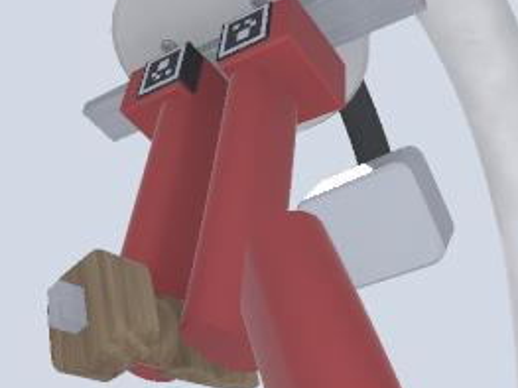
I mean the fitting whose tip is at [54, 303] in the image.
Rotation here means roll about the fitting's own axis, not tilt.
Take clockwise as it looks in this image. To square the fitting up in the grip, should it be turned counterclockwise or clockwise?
Clockwise

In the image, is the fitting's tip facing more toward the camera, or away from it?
Toward

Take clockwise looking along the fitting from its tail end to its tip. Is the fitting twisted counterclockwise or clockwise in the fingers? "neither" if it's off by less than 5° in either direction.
Clockwise
